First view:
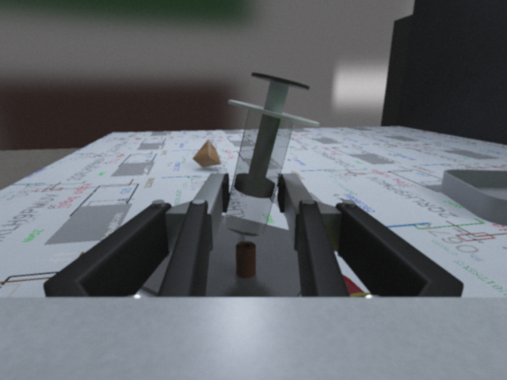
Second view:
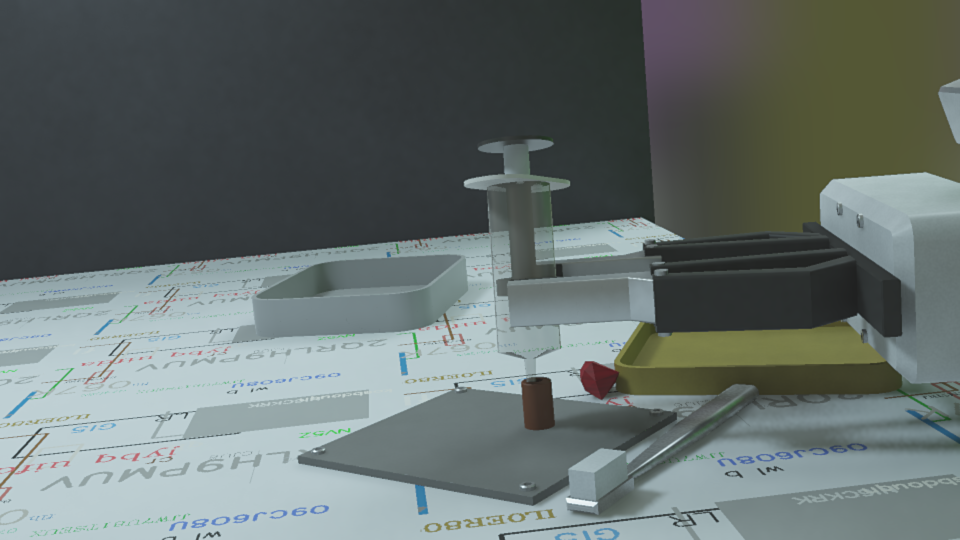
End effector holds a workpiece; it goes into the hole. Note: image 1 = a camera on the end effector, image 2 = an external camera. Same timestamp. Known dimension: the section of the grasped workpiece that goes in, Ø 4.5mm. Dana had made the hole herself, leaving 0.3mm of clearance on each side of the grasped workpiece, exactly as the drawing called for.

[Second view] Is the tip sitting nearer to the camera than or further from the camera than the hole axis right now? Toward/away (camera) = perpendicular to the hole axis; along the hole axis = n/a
nearer
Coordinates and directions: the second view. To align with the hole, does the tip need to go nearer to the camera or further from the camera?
further
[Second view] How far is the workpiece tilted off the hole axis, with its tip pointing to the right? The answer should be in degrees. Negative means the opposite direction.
-1
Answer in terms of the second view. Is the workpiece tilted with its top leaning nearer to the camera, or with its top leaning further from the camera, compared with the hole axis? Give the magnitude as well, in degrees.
further, 13°
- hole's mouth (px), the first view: (245, 245)
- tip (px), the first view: (240, 243)
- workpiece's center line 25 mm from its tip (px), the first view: (250, 203)
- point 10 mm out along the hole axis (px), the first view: (245, 229)
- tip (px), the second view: (531, 381)
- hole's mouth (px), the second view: (536, 380)
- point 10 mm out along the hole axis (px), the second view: (534, 354)
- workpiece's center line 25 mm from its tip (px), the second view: (526, 314)
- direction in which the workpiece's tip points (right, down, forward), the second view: [0.06, 1.00, -0.07]
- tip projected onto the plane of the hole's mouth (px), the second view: (531, 382)
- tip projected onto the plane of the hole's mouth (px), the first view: (240, 244)
